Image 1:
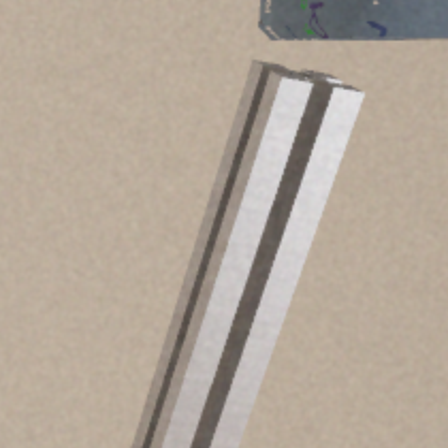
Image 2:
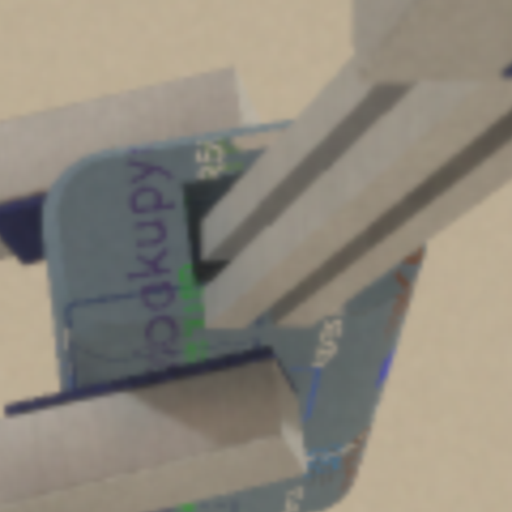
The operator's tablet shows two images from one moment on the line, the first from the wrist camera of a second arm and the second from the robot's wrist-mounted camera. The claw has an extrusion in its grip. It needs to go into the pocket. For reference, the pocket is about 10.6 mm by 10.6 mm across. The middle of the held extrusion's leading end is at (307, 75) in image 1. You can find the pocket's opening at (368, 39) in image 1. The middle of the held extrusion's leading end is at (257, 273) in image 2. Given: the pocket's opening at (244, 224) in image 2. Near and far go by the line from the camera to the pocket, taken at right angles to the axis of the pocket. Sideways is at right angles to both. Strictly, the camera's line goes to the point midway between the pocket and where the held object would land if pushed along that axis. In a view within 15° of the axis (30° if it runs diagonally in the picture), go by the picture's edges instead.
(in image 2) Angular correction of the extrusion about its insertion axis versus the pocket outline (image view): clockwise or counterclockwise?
counterclockwise
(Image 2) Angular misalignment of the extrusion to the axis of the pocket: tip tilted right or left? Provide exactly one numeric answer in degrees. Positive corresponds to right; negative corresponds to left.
-12
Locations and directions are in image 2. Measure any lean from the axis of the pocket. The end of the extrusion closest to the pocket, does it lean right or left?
It leans left.
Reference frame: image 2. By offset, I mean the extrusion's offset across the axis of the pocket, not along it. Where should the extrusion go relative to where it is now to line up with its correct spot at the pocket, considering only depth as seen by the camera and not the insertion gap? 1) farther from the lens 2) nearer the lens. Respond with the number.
1
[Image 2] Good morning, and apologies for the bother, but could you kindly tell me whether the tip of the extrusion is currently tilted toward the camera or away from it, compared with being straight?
Away
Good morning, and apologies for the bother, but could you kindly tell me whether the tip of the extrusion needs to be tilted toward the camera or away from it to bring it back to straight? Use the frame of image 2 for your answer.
Toward
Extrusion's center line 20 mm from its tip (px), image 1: (254, 234)
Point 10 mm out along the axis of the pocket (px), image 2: (249, 179)
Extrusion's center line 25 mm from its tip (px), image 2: (334, 204)
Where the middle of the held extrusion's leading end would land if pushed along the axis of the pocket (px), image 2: (254, 290)
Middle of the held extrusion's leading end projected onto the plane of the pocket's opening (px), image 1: (309, 39)
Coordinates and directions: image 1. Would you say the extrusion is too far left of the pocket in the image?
Yes
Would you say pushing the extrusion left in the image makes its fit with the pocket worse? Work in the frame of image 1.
Yes
